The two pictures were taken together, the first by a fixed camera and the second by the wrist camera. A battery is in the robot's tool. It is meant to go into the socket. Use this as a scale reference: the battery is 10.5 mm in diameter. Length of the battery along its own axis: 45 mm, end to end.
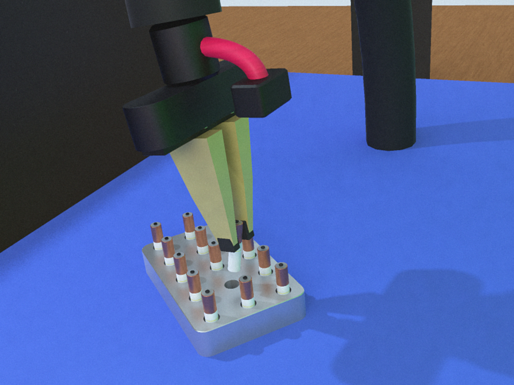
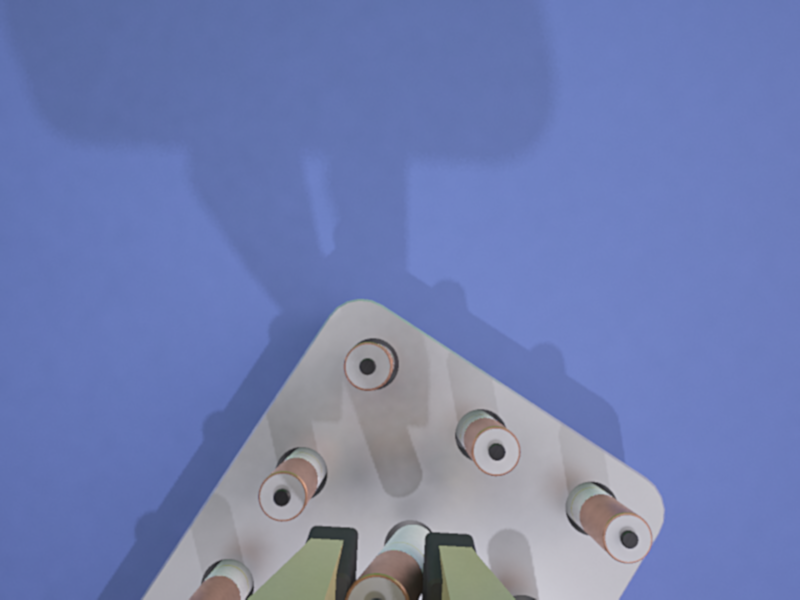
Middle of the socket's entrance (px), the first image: (231, 284)
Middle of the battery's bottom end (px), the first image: (234, 269)
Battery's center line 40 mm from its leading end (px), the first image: (236, 226)
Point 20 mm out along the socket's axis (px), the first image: (229, 264)
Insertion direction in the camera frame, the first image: [0.09, 0.89, 0.45]
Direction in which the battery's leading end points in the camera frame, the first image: [-0.06, 0.92, 0.38]
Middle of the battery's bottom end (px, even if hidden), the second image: (413, 549)
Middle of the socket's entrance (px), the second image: (410, 547)
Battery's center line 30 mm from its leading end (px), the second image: (391, 585)
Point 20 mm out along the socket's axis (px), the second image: (411, 576)
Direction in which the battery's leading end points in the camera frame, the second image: [0.15, 0.18, 0.97]
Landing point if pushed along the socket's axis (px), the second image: (412, 527)
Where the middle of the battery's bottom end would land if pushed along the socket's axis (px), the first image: (236, 285)
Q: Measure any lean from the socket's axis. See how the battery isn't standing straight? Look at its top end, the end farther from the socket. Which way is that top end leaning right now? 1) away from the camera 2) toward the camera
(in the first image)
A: 1
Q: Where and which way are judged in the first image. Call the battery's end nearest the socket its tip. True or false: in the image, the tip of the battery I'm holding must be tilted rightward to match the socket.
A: True
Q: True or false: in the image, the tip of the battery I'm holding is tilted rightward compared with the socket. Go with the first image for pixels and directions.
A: False
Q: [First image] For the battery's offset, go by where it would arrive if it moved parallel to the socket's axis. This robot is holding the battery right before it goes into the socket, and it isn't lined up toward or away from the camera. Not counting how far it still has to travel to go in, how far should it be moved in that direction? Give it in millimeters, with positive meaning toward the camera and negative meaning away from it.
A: -3.2 mm
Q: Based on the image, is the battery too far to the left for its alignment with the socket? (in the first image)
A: No
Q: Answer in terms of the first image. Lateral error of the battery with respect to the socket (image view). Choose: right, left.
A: Right
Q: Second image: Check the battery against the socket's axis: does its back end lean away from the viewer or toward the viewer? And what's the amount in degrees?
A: Toward, 6.0°
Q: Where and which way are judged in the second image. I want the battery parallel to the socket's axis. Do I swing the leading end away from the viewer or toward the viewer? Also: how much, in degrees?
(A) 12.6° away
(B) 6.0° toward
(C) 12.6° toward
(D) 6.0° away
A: B
